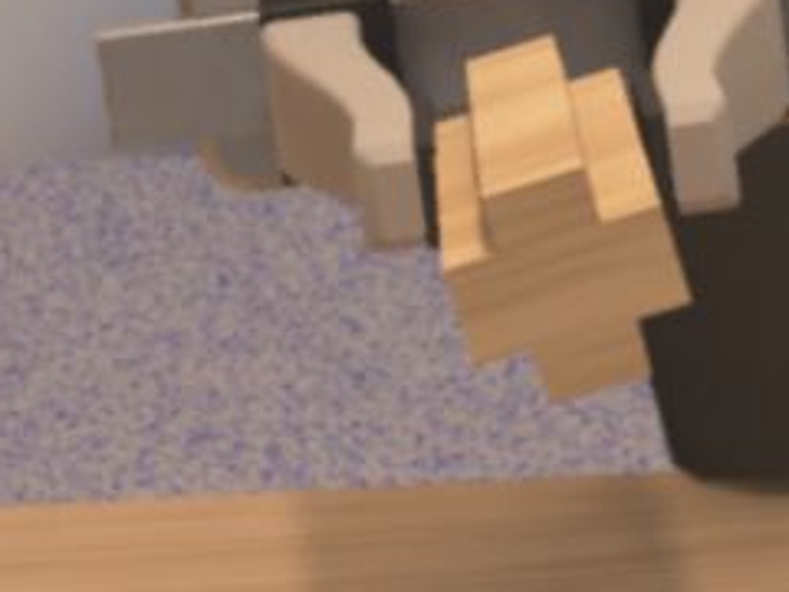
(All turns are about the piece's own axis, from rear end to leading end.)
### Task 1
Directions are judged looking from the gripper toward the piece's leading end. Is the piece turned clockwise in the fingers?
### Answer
Yes
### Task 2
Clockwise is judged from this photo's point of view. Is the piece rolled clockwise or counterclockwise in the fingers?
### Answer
Counterclockwise
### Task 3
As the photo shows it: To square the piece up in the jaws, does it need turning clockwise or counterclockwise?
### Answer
Clockwise
